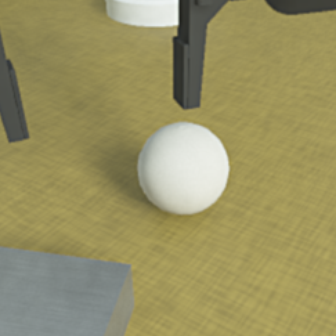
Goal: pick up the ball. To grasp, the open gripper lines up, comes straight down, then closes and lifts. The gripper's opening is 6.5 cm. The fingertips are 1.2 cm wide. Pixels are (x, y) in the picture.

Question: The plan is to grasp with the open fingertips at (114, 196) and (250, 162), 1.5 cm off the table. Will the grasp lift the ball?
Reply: Yes.
